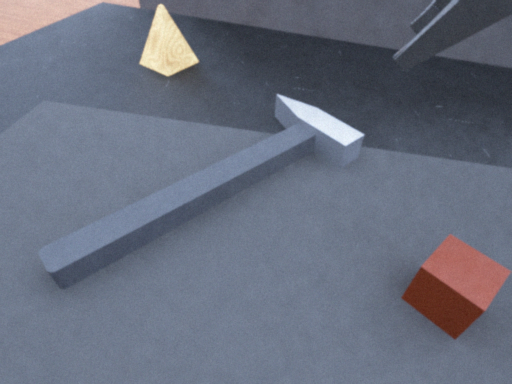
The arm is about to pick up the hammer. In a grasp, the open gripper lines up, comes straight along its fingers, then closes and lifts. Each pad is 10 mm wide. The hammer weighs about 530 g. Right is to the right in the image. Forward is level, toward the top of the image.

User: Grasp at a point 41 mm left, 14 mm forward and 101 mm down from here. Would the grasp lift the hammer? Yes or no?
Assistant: Yes
